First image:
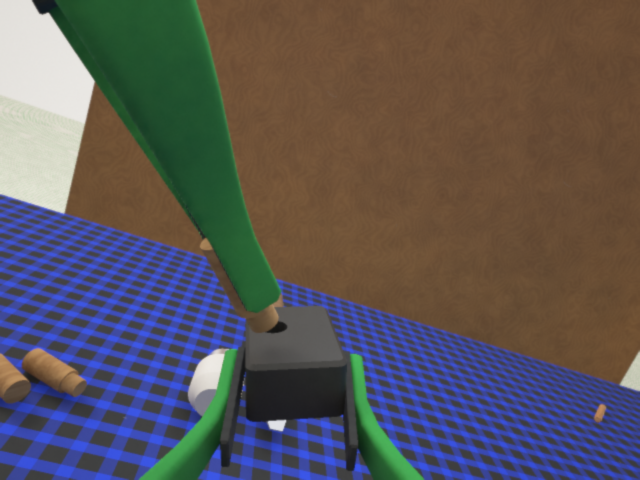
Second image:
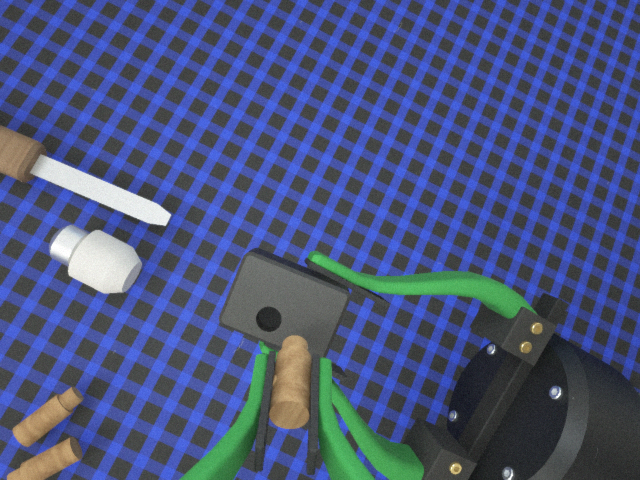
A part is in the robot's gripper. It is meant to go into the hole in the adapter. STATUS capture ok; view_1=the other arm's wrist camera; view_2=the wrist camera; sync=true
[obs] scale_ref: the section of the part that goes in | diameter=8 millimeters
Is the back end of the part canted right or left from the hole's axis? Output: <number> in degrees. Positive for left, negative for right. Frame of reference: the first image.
23

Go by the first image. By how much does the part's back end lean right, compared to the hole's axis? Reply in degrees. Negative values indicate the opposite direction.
-23

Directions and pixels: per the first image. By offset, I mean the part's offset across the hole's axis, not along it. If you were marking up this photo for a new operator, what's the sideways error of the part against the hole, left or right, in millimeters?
Left, 2.3 mm

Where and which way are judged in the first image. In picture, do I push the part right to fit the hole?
Yes

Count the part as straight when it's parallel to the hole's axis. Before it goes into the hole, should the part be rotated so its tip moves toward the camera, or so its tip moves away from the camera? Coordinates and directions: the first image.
It should be rotated so its tip moves toward the camera.

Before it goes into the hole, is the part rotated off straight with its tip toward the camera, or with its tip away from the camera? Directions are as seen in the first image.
It's rotated with its tip away from the camera.

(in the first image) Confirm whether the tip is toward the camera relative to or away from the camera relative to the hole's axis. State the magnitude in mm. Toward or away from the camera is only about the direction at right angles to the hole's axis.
Toward, 10.8 mm

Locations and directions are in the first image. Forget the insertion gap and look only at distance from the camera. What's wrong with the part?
Too close to the camera.
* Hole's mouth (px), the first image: [273, 326]
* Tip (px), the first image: [265, 323]
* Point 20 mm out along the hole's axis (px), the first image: [273, 262]
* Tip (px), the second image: [295, 344]
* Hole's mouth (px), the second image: [268, 319]
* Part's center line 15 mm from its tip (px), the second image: [292, 379]
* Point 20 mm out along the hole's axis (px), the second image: [261, 335]
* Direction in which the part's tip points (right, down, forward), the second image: [0.01, -0.49, 0.87]
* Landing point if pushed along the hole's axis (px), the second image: [296, 339]
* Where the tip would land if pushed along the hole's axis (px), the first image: [265, 344]
